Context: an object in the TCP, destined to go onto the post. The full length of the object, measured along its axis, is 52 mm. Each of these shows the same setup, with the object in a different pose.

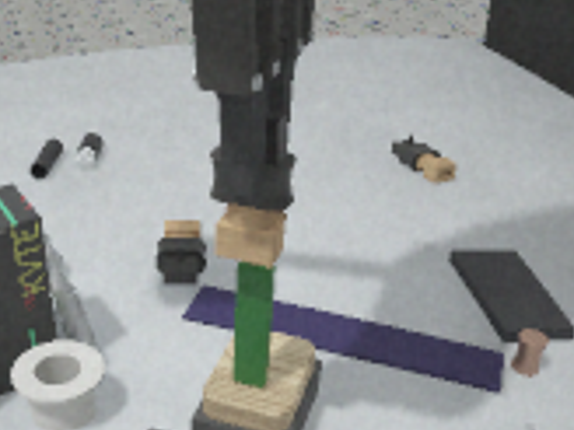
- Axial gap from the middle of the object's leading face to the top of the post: 8.2 mm

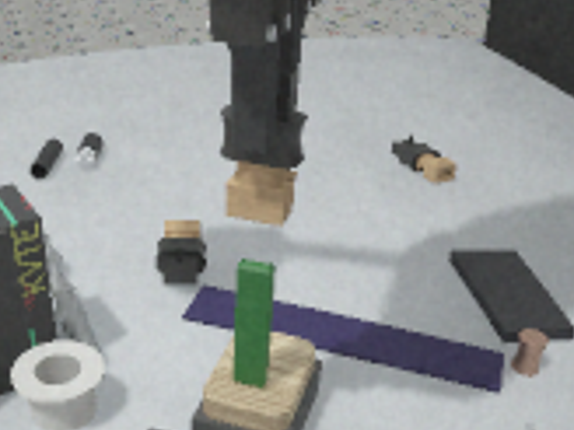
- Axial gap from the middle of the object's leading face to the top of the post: 20.5 mm

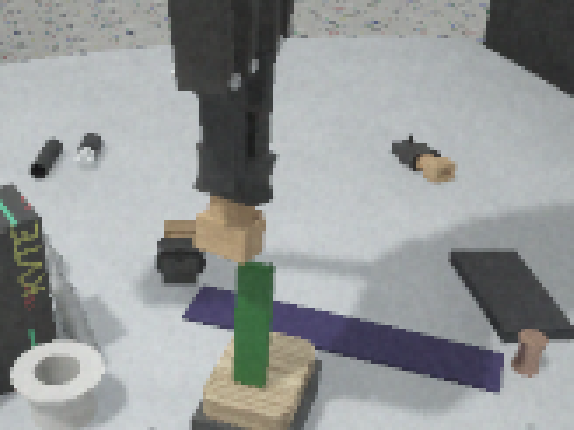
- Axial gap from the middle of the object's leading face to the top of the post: 8.0 mm

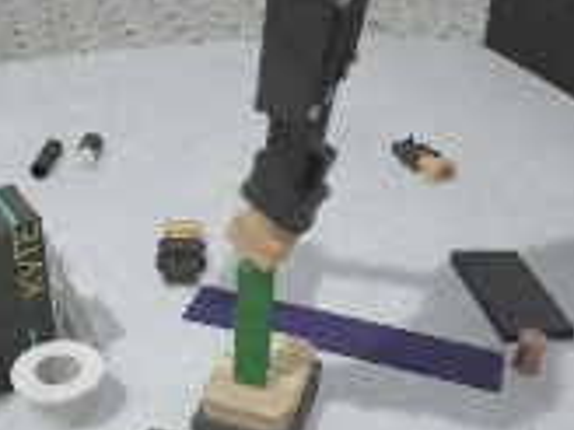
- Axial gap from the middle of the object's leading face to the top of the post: 5.4 mm

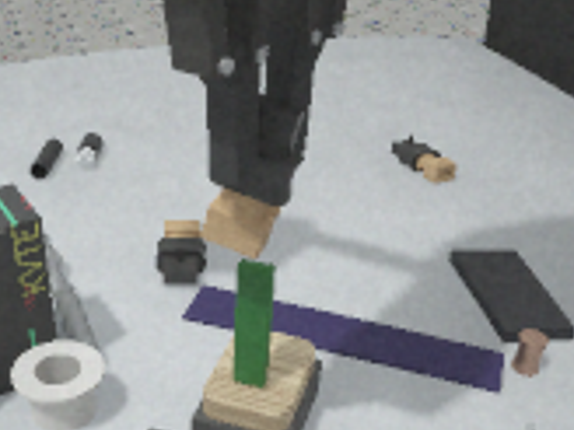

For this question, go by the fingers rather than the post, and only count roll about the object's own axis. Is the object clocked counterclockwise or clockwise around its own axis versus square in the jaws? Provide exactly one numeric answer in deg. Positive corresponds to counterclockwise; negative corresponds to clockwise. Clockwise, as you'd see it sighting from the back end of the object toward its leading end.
+17
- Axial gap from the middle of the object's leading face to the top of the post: 14.4 mm

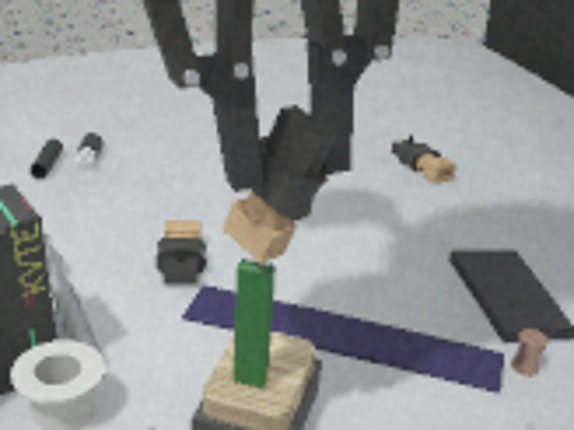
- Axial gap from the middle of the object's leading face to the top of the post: 6.9 mm

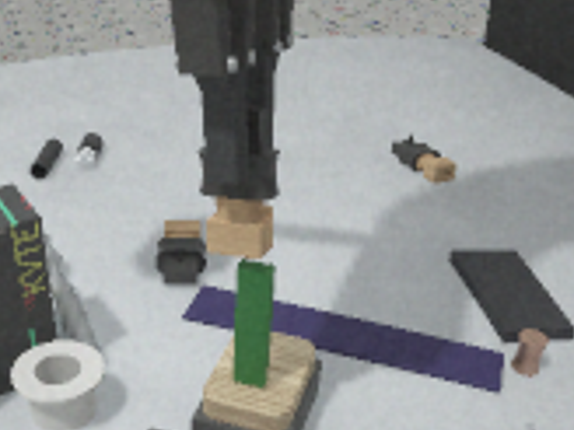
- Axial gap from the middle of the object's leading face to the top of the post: 4.3 mm

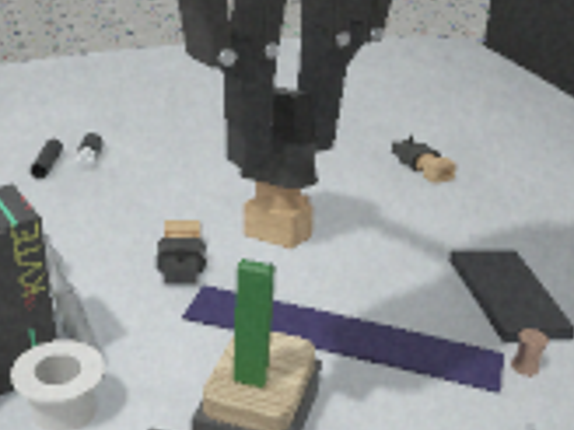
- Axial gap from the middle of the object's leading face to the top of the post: 12.6 mm
